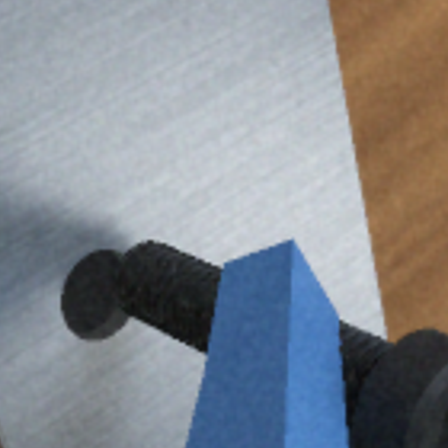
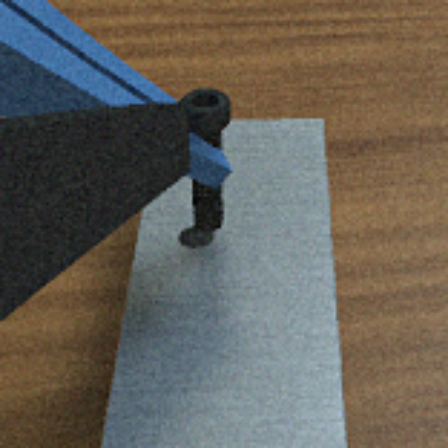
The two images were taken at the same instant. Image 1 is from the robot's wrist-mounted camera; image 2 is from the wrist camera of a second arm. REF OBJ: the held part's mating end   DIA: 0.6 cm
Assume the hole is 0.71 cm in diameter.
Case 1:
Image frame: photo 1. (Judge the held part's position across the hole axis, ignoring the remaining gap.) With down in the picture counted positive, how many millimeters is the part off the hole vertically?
-2.5 mm
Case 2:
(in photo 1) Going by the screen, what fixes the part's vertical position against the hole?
Bring it lower
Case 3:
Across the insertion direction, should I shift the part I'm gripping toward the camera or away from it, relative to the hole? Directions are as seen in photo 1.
I should shift it toward the camera.
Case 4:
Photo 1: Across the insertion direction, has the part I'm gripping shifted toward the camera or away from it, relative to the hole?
It has shifted away from the camera.
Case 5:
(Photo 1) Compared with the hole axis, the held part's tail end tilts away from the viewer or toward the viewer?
Away
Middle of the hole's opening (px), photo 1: (100,295)
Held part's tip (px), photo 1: (142,277)
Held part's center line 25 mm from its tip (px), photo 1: (396,397)
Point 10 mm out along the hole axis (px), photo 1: (182,333)
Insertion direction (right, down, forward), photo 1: [-0.61, -0.36, 0.71]
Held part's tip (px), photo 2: (208,223)
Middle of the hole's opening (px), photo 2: (196,236)
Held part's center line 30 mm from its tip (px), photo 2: (205,101)
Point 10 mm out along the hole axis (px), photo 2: (194,196)
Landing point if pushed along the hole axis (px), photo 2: (209,233)
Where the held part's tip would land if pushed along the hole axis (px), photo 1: (122,269)
